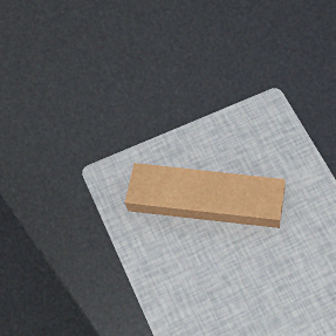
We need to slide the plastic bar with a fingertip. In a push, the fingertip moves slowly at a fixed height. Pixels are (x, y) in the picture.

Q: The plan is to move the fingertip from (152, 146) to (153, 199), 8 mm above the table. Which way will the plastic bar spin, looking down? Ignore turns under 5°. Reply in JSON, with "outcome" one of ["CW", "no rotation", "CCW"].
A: {"outcome": "CCW"}
